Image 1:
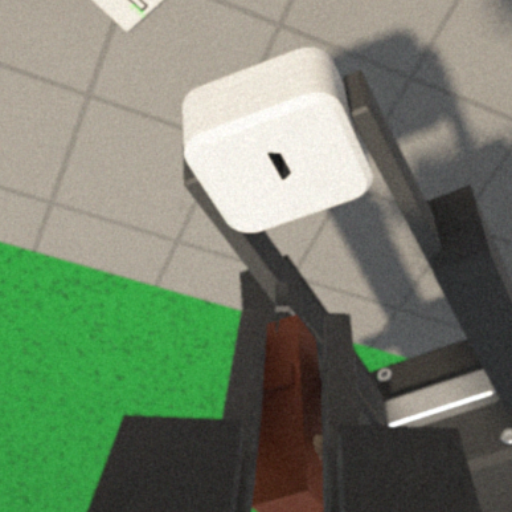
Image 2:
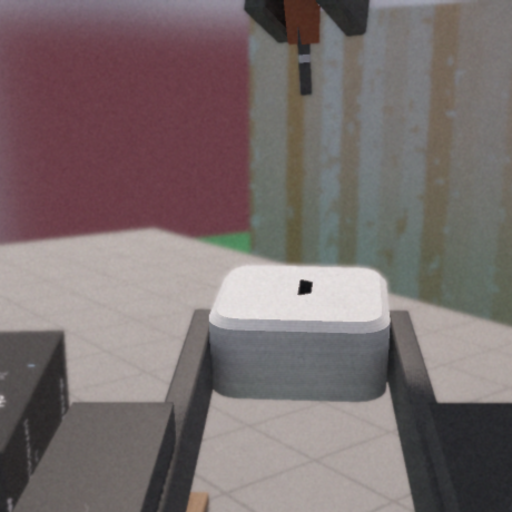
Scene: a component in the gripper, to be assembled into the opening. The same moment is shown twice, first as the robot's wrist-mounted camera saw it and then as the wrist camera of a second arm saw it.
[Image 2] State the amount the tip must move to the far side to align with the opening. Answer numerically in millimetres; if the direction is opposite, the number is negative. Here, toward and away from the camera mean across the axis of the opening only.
-3.5
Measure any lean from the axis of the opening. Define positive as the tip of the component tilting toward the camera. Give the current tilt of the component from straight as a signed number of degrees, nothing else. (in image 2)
3
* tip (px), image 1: [290, 293]
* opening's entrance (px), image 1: [280, 165]
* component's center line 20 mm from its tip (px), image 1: [293, 382]
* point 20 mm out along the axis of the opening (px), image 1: [289, 234]
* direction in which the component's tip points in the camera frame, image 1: [-0.04, -0.78, 0.63]
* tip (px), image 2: [306, 93]
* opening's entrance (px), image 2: [305, 287]
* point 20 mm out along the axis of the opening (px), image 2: [305, 190]
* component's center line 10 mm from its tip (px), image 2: [303, 37]
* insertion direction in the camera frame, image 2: [-0.01, 0.91, 0.41]
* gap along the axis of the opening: 37.6 mm
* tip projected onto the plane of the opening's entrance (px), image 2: [305, 280]
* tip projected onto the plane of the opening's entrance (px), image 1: [272, 154]
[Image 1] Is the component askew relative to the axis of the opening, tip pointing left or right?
right
